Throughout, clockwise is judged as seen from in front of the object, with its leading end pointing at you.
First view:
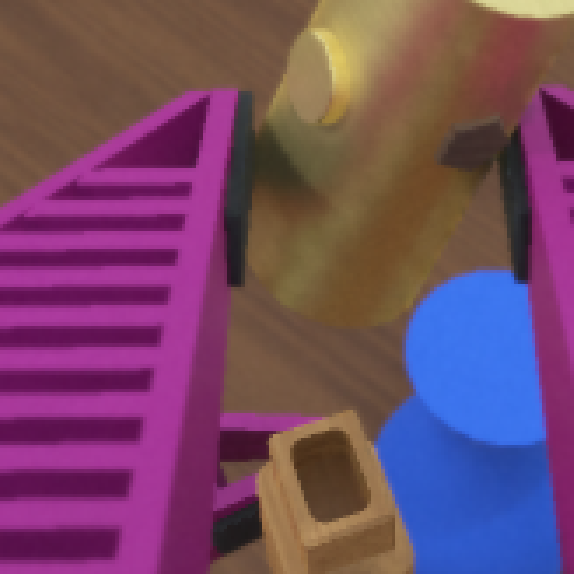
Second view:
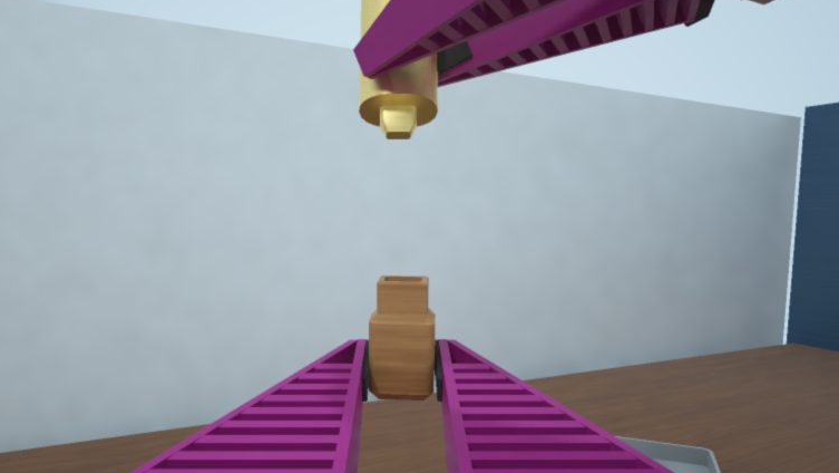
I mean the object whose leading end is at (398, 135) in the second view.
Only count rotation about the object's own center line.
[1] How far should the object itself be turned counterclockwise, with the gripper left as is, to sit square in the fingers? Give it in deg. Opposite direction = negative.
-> 24
